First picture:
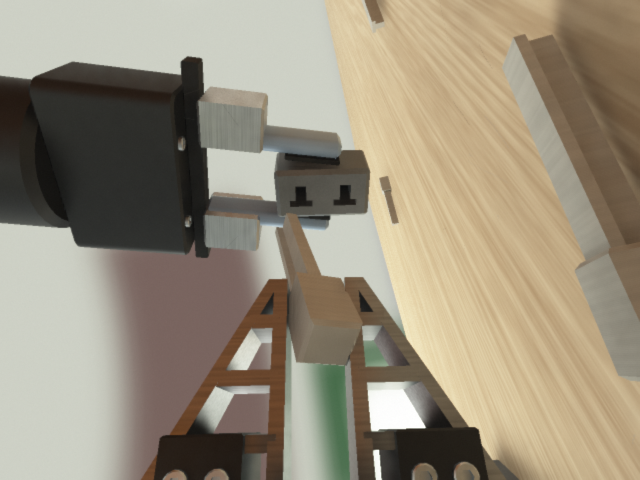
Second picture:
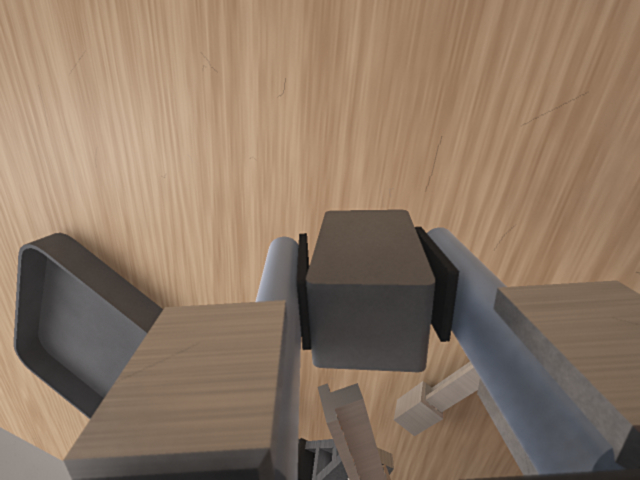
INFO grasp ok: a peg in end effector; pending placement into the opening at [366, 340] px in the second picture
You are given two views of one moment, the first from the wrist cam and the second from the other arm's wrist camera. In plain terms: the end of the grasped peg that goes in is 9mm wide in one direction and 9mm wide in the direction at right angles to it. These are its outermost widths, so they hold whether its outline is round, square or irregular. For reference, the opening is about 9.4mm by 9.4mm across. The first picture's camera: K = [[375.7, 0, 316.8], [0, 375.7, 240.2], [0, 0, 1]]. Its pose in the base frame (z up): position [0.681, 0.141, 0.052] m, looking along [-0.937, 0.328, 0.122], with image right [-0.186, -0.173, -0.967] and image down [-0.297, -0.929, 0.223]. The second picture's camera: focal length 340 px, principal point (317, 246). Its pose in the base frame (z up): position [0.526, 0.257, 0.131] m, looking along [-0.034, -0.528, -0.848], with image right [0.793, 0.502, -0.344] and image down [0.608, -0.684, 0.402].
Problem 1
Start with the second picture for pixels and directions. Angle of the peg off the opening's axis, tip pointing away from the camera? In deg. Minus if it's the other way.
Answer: -10

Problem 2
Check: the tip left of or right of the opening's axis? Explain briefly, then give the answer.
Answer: Tip at (341, 397), opening at (366, 340)
Gap along the axis ≈ 11.8 mm
Pushed straight in, it lands at (339, 355)
Its miss has a component of 26.3 px left
Scale that way ≈ 4.76 px/mm
Offset = 26.3 / 4.76 = 5.5 mm
Answer: Left

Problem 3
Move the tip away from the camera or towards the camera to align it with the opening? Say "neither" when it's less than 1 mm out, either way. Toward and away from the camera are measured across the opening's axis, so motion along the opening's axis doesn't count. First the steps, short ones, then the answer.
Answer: The second picture: tip at (341, 397), opening at (366, 340)
The first picture: tip at (288, 224), opening at (300, 196)
Let g be the gap along the axis, d the offset away from the second picture's camera, and s the offset to the right in the second picture
s ≈ -5.5 mm
In the second picture it looks 12.3 mm out along the axis: 0.77 g - 0.64 d - 0.03 s = 12.3
In the first picture it looks -4.7 mm across the axis (right is positive): 1.0 d - 0.02 s = -4.7
Solving: g = 11.8 mm, d = -4.8 mm
Answer: Away

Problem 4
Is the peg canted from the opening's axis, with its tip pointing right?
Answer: No

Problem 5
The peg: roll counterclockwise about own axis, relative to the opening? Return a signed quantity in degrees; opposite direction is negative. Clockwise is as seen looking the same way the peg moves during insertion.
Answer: -18

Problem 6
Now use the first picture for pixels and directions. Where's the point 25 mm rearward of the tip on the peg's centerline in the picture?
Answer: (298, 253)

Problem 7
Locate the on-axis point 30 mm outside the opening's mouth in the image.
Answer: (300, 239)

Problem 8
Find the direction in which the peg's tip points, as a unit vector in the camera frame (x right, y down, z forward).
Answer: [-0.20, -0.43, 0.88]

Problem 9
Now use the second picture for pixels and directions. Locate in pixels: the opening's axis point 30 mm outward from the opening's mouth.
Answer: (365, 434)

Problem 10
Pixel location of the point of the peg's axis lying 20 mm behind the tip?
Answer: (356, 443)

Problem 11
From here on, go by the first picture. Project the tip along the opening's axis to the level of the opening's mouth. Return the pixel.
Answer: (289, 208)
